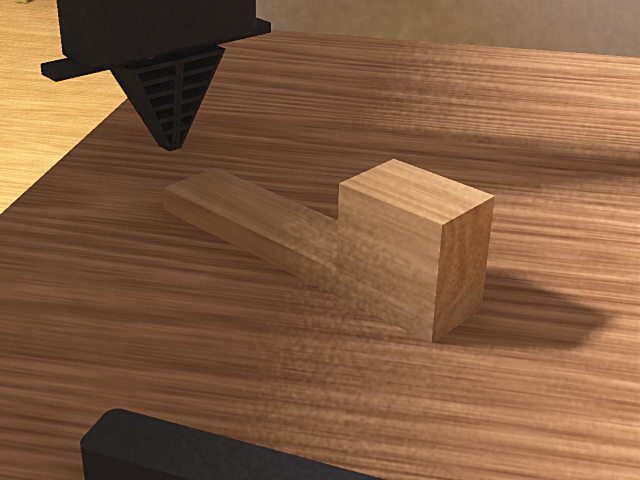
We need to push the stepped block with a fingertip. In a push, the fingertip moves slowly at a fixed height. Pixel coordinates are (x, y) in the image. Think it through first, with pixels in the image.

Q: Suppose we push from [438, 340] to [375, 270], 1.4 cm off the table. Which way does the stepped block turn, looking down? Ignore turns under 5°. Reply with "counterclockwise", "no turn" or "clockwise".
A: Center of mass: [358, 239]
Looking along the push, its line passes 0.1 cm left of the center of mass.
The fingertip meets that side 65° from head-on, so it slides along it, and the force ends up right of the center of mass.
That turns it counterclockwise.
Answer: counterclockwise
